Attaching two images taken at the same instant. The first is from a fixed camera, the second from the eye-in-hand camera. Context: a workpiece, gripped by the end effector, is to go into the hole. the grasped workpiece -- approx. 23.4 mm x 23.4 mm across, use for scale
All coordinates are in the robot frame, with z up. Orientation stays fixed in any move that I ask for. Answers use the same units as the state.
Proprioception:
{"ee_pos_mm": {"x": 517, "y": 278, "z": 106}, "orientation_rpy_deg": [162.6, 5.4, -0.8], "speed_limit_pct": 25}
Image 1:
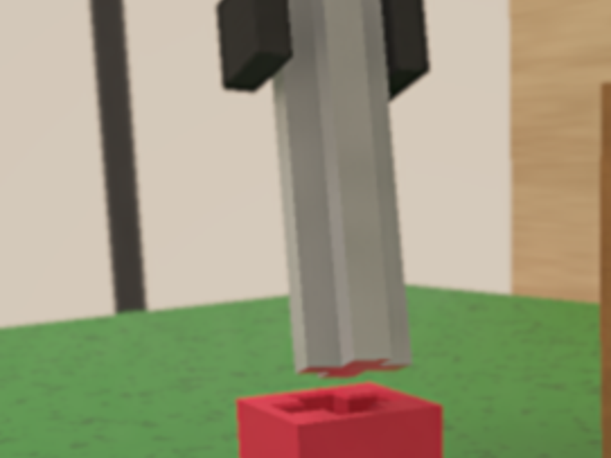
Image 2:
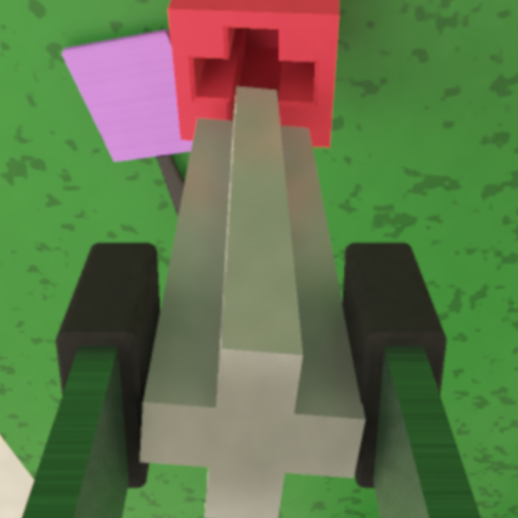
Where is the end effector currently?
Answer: {"x": 517, "y": 278, "z": 106}

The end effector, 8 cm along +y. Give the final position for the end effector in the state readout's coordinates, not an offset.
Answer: {"x": 517, "y": 358, "z": 106}
